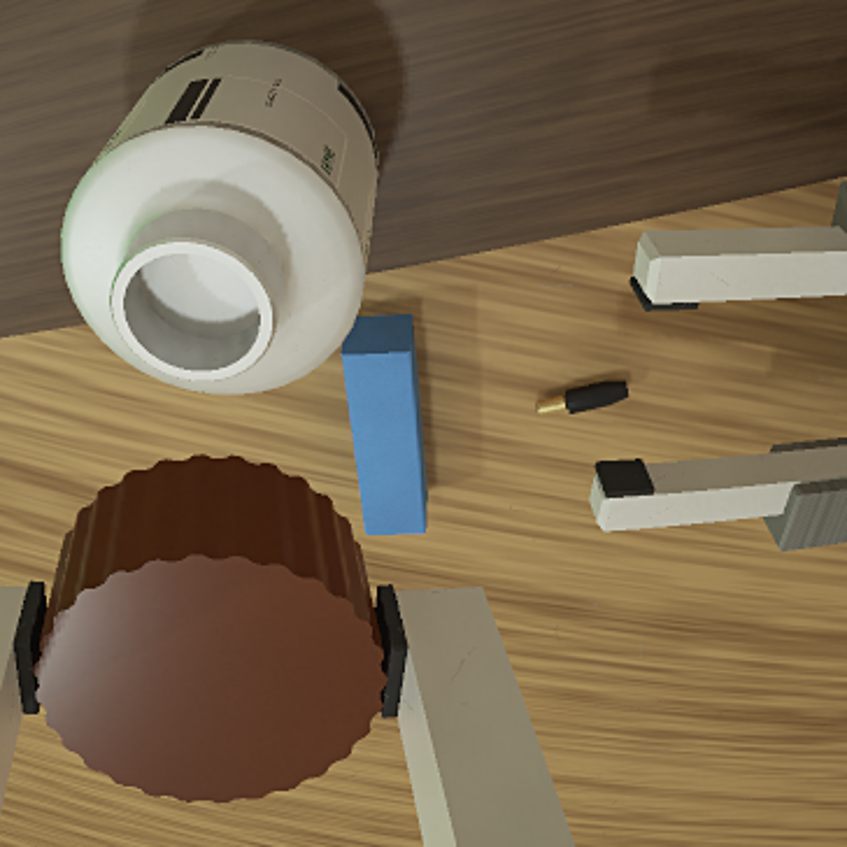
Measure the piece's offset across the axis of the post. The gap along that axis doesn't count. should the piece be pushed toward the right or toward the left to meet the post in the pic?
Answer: toward the left
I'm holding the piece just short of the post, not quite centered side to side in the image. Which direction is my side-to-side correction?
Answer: Leftward.
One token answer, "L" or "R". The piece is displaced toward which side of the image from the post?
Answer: R
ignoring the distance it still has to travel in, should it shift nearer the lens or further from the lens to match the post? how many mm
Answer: further from the lens, 16.2 mm
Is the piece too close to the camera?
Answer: Yes.
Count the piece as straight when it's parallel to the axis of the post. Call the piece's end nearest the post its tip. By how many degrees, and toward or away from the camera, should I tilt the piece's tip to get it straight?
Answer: 14 degrees, toward the camera.
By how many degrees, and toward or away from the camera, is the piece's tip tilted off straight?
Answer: 14 degrees, away from the camera.
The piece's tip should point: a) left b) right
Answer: b
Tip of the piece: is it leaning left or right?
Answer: Left.
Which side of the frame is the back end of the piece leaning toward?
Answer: Right
